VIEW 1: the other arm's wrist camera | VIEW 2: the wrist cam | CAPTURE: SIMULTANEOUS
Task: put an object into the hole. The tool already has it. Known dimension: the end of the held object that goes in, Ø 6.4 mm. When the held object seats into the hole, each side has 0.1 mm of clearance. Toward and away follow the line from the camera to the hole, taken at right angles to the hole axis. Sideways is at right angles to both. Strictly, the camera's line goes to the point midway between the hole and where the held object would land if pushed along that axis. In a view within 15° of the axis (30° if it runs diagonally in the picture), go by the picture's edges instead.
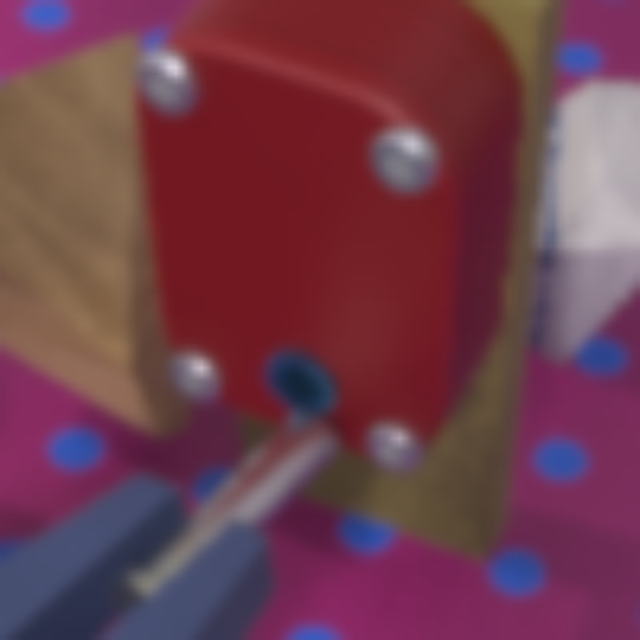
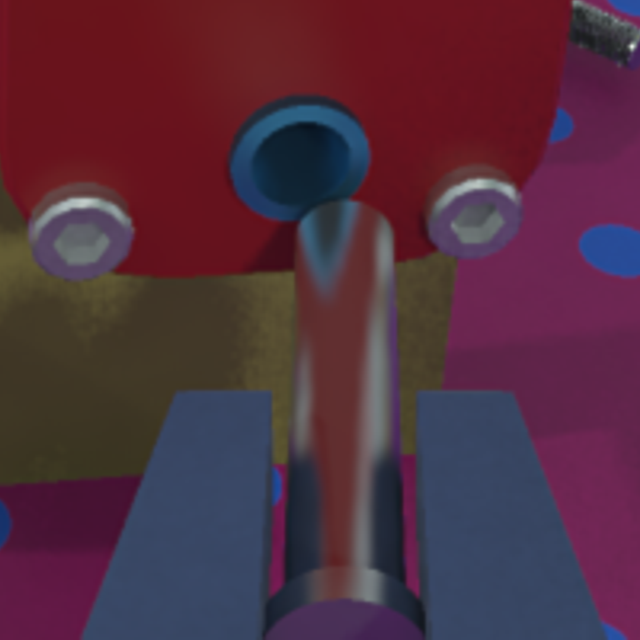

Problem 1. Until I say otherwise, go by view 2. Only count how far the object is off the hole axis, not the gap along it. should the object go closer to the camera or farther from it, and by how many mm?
closer to the camera, 5 mm
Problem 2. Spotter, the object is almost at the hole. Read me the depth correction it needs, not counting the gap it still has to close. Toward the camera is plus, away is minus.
+5 mm
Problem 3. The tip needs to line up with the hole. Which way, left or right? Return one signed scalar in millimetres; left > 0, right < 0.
1
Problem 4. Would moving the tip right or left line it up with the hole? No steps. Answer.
Left
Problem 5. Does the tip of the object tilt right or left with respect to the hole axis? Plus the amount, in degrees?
Right, 10°
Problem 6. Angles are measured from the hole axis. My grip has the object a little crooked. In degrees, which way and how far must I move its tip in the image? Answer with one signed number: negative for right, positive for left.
10°
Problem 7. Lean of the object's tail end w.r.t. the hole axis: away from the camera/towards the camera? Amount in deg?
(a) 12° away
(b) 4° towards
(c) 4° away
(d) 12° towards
b
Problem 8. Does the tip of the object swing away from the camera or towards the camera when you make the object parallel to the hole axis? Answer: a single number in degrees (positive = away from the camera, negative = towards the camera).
-4
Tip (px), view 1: [315, 433]
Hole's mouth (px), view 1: [299, 386]
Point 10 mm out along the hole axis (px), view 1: [261, 443]
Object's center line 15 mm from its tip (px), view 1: [238, 511]
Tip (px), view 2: [344, 241]
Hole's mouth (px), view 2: [301, 164]
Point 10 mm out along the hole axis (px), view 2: [327, 264]
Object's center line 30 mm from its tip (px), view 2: [344, 612]
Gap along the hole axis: 2 mm
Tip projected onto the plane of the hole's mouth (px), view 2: [338, 221]
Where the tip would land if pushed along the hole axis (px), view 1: [322, 422]
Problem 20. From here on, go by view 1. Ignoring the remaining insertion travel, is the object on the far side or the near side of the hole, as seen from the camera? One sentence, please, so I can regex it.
It is on the far side.
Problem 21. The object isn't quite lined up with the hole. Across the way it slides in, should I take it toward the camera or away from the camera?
toward
